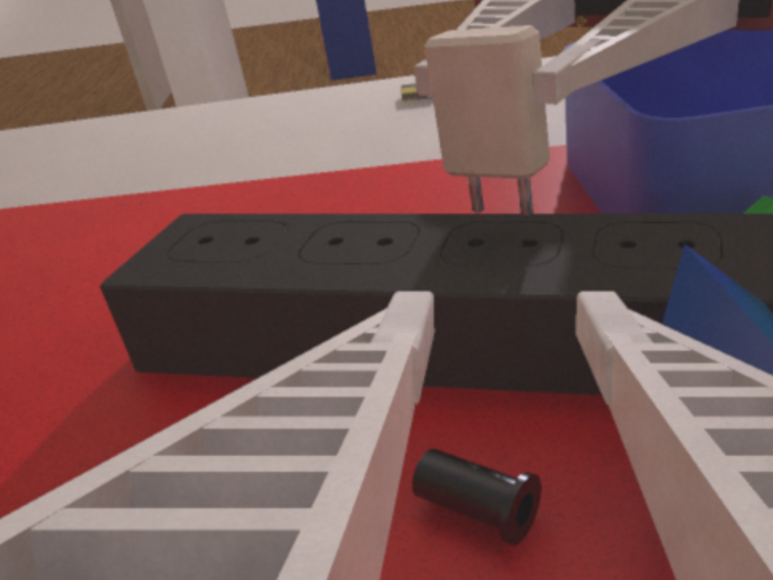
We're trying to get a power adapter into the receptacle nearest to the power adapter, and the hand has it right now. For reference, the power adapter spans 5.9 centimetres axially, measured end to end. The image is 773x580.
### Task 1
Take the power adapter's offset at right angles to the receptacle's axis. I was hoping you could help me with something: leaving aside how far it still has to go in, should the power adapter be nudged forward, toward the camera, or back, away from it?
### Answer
forward
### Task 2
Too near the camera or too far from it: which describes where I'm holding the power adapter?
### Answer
Too far from it.
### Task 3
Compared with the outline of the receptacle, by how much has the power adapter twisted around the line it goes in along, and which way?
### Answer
Clockwise, 17°.
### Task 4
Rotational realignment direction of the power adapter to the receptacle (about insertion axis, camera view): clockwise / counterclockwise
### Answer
counterclockwise
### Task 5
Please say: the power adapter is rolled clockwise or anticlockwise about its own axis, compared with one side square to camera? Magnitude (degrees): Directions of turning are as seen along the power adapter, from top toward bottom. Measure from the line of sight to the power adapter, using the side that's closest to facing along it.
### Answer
29° clockwise
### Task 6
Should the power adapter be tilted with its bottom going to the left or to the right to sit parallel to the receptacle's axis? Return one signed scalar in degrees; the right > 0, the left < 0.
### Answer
-2
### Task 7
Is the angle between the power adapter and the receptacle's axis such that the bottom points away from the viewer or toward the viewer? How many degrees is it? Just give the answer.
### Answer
4° toward
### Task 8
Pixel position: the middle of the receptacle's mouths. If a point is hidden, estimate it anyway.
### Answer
(502, 242)
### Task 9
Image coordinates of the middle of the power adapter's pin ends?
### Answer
(502, 212)
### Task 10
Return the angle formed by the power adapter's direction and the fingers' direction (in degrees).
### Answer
87
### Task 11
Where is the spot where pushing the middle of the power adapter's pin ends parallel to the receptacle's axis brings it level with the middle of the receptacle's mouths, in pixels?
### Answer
(504, 236)
